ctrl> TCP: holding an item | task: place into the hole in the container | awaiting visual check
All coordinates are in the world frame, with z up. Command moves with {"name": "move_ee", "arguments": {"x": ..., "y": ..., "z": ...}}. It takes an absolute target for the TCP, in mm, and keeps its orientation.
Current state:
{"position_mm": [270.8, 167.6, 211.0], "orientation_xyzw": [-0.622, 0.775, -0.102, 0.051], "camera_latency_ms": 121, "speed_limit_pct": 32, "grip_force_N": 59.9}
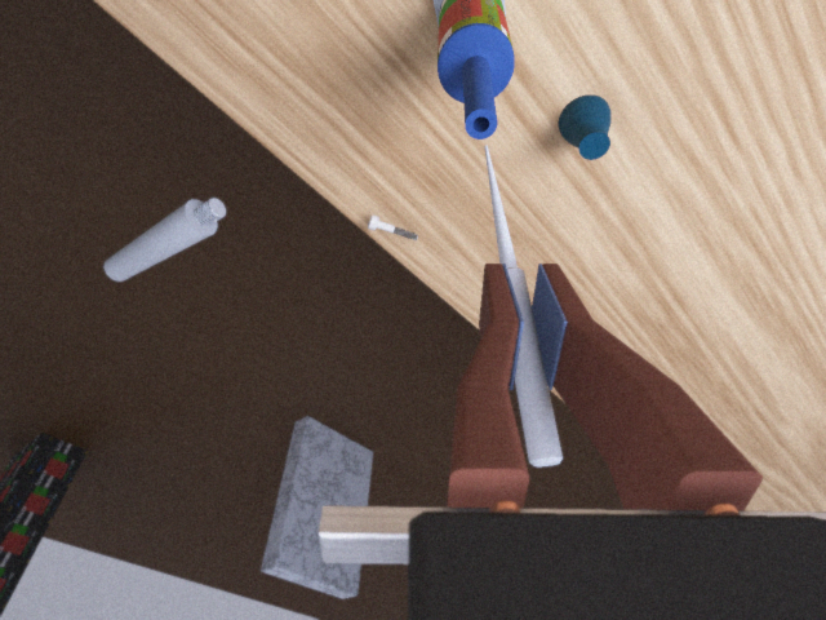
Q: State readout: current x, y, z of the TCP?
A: [270.8, 167.6, 211.0]
